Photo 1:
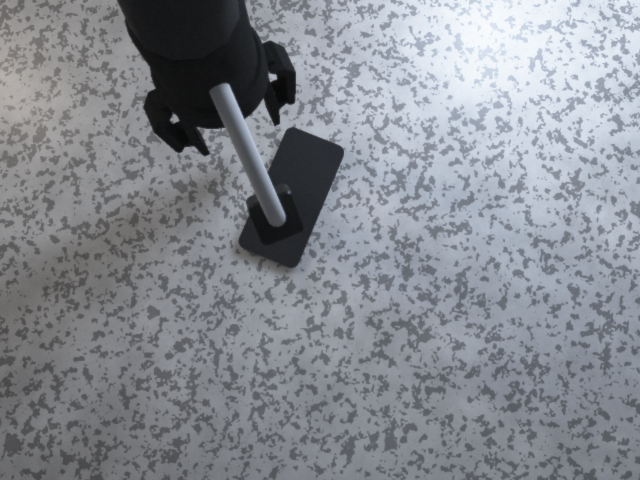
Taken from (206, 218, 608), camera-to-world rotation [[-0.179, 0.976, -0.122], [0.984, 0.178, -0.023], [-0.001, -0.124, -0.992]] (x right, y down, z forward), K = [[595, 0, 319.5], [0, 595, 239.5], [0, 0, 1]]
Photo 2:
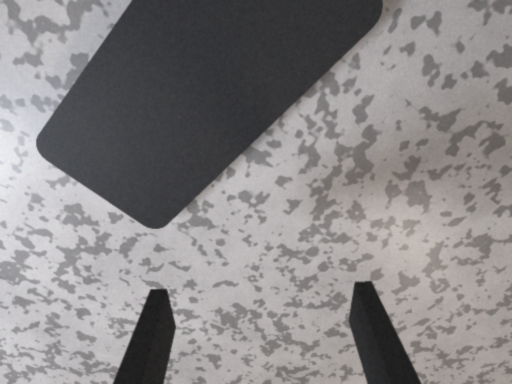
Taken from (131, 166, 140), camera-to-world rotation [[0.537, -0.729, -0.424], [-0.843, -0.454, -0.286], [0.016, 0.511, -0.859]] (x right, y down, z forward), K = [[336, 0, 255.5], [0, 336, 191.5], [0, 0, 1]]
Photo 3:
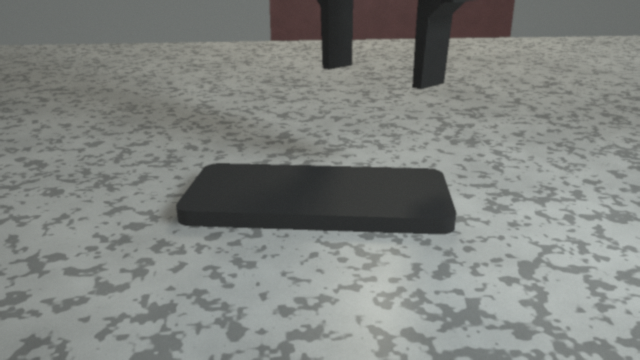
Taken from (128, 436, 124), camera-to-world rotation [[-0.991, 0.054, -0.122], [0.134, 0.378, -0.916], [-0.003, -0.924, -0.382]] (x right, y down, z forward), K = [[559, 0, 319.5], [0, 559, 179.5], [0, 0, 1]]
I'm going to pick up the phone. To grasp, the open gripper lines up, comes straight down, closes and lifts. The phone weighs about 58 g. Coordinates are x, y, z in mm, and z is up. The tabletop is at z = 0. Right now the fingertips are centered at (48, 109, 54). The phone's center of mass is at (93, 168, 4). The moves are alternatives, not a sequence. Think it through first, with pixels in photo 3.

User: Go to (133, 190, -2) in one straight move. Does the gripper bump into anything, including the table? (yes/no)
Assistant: Path of the gripper's tip: (379, 75) to (243, 230)
Height above the table: 54 mm to -2 mm
After 107 mm, a finger hits the phone at (212, 180).
Answer: yes

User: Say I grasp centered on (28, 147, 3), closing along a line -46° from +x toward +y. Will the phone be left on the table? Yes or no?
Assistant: Open fingertips: (376, 163) and (480, 189)
Their height above the table: 3 mm
Way in: clear.
The fingers overlap it by 5 mm from their tips.
They meet a corner or a slope.
That's too steep for friction to hold.
Answer: Yes
